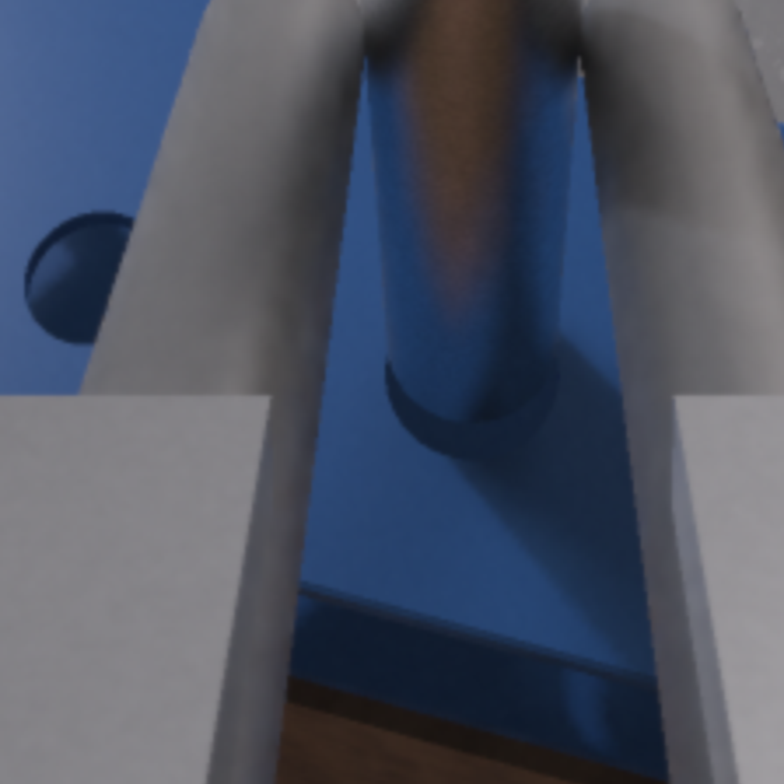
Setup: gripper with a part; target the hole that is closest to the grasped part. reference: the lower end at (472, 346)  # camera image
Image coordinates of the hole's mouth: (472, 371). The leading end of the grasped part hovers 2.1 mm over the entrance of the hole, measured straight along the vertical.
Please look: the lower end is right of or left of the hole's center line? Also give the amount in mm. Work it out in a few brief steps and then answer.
Lower end at (472, 346), hole at (472, 371)
Gap along the axis ≈ 2.1 mm
Pushed straight in, it lands at (472, 356)
Its miss has a component of 0.2 px left
Scale that way ≈ 12.58 px/mm
Offset = 0.2 / 12.58 = 0.0 mm
Answer: 0.0 mm
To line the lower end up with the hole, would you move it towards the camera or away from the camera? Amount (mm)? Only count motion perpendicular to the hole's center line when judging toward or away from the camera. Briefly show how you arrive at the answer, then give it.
Lower end at (472, 346), hole at (472, 371)
Gap along the axis ≈ 2.1 mm
Pushed straight in, it lands at (472, 356)
Its miss has a component of 15.0 px away from the camera
Scale that way ≈ 12.36 px/mm
Offset = 15.0 / 12.36 = 1.2 mm
Answer: 1.2 mm towards
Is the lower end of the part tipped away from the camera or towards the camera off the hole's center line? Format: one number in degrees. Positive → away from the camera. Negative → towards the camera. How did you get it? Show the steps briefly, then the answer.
Lower end at (472, 346)
30 mm back along its center line: (472, 167)
If it were straight, that would be at (472, 167)
The difference has a component of 0.0 px towards the camera
At about 13.54 px/mm, that's 0.0 / 13.54 = 0.0 mm
Its top leans asin(0.0 / 30) = 0° that way
Answer: 0
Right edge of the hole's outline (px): (559, 372)
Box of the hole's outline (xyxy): [385, 289, 558, 459]
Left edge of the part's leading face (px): (408, 346)
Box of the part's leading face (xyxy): [409, 286, 535, 409]
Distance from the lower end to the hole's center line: 1.2 mm
